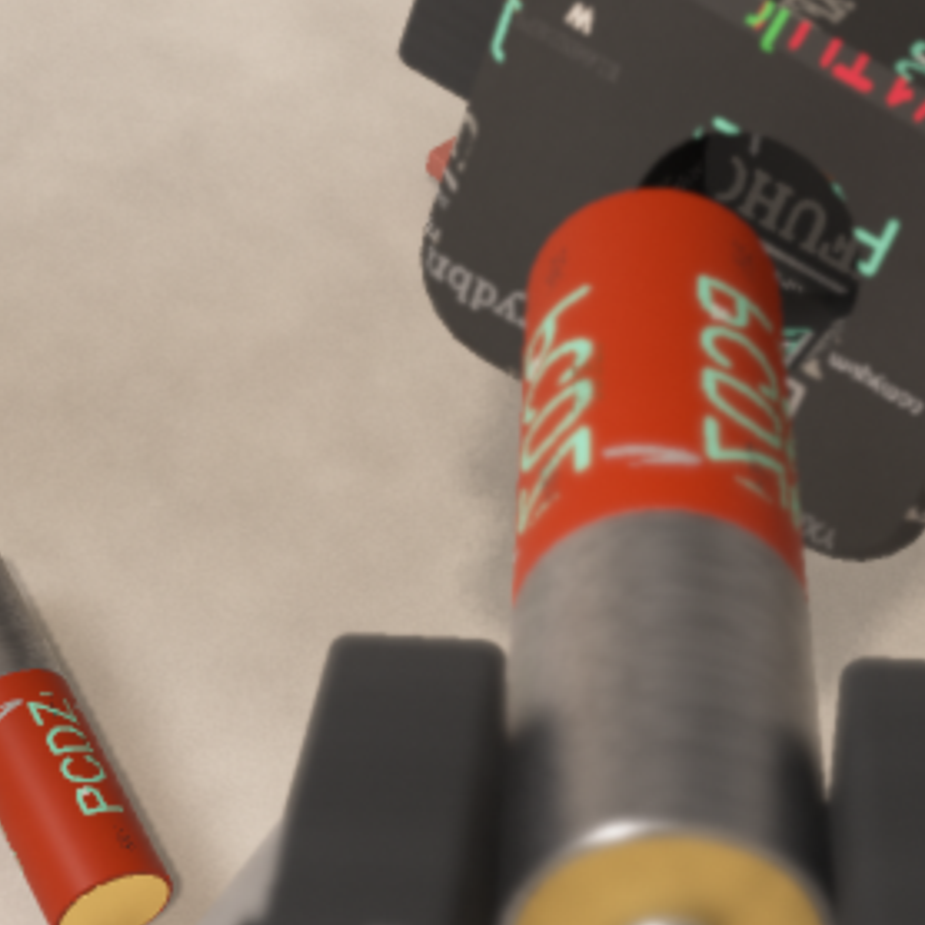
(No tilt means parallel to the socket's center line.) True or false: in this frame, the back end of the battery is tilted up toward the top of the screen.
False

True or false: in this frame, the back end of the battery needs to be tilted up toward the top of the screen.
True

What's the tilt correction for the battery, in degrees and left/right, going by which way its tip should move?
21° right

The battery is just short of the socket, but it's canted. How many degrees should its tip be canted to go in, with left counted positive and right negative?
-21°

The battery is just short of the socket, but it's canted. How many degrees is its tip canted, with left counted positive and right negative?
+21°

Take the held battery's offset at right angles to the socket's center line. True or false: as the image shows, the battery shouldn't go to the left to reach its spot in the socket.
True

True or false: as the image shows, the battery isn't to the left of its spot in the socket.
False

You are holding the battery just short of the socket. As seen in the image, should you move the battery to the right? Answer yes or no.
Yes
